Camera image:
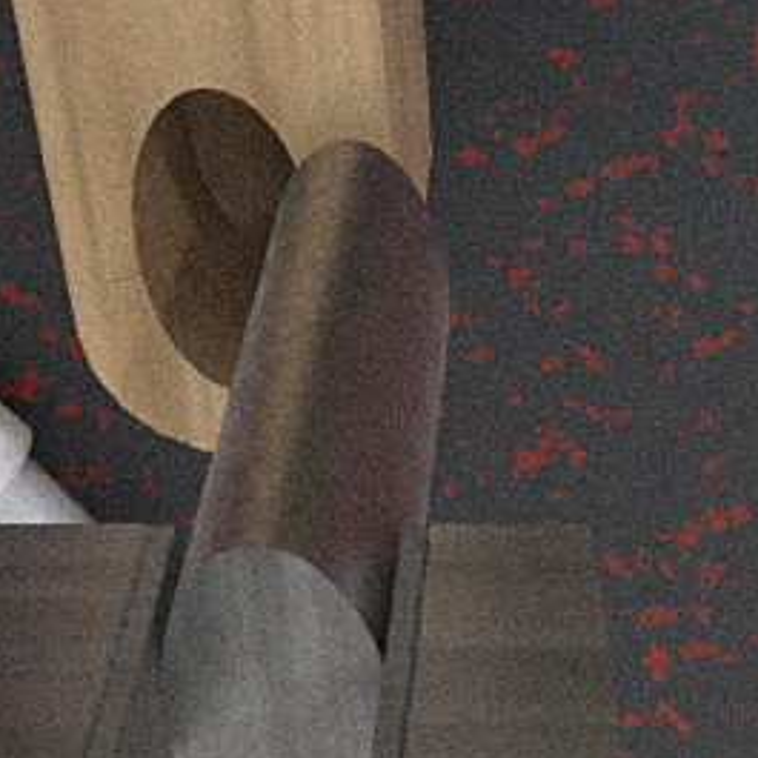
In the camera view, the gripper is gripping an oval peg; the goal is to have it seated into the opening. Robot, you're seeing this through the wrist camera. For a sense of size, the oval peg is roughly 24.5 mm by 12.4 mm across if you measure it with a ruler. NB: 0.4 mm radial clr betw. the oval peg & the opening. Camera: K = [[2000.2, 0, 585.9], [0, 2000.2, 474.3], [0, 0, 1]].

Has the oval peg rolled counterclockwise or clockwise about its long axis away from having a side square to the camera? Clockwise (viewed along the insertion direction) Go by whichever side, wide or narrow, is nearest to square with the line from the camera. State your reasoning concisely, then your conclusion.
Across its tip, its midline runs from (273, 295) to (448, 295)
Square to the camera, that would run from (274, 278) to (447, 312)
So it's rolled about 13° counterclockwise
Answer: Counterclockwise
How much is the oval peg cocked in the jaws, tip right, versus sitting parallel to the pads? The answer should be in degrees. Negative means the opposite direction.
0
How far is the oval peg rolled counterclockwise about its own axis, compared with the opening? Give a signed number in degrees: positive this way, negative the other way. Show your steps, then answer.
Across its tip, its midline runs from (273, 295) to (448, 295)
Matched to the opening, that would run from (273, 295) to (448, 295)
So it's rolled about 0°
Answer: 0
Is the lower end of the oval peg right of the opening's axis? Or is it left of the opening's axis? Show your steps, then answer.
Tip at (361, 295), opening at (226, 248)
Gap along the axis ≈ 5.4 mm
Pushed straight in, it lands at (368, 255)
Its miss has a component of 139.7 px right
Scale that way ≈ 14.07 px/mm
Offset = 139.7 / 14.07 = 9.9 mm
Answer: Right
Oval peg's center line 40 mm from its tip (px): (285, 692)
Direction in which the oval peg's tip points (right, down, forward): [0.01, -0.61, 0.79]
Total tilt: 0°
